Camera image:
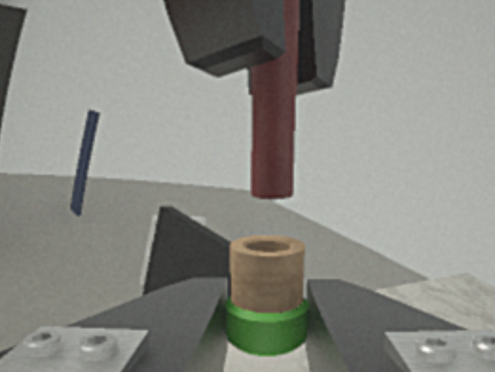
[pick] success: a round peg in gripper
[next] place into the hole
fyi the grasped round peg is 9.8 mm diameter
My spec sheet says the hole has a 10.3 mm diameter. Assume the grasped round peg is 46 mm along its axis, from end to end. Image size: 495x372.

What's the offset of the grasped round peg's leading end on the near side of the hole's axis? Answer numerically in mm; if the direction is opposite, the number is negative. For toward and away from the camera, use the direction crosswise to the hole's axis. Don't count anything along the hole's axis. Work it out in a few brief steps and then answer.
Tip at [272, 194], hole at [267, 244]
Gap along the axis ≈ 10.7 mm
Pushed straight in, it lands at [271, 239]
Its miss has a component of 5.0 px to the far side
Scale that way ≈ 1.2 px/mm
Offset = 5.0 / 1.2 = 4.2 mm
Answer: -4.2

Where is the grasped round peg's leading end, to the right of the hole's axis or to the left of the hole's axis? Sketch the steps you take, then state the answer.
Tip at [272, 194], hole at [267, 244]
Gap along the axis ≈ 10.7 mm
Pushed straight in, it lands at [271, 239]
Its miss has a component of 3.2 px right
Scale that way ≈ 4.35 px/mm
Offset = 3.2 / 4.35 = 0.7 mm
Answer: Right

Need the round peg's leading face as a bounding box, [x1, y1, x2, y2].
[250, 189, 293, 199]

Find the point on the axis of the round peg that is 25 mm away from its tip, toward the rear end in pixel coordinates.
[274, 84]

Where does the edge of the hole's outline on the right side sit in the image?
[290, 245]

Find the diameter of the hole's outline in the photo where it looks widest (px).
45 px

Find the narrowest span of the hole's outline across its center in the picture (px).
13 px

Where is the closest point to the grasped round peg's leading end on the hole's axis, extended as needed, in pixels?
[268, 197]
